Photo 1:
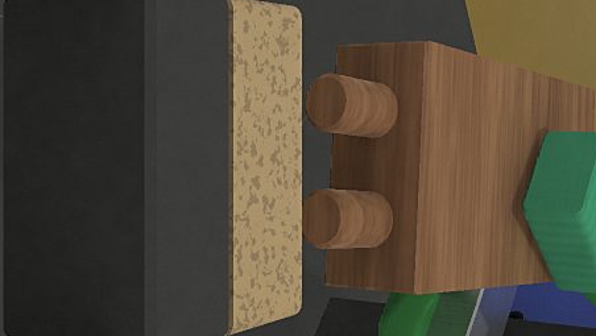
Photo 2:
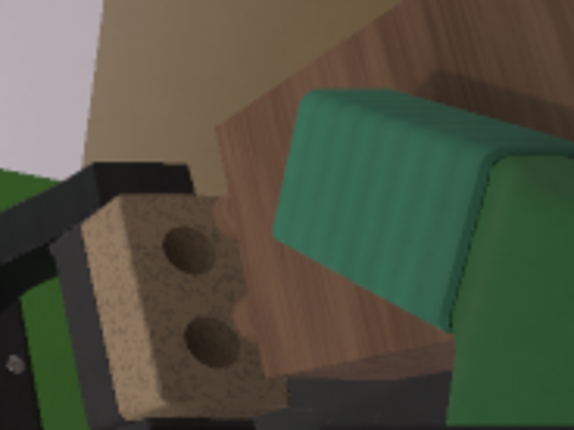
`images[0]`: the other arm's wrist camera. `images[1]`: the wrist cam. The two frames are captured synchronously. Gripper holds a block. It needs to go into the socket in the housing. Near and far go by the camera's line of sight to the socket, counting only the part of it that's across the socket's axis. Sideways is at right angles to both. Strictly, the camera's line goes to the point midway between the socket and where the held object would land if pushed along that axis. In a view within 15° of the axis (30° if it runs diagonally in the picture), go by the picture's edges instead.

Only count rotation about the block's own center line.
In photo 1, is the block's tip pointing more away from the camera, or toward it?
Toward
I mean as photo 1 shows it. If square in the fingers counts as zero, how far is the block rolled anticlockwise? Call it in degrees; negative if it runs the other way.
1
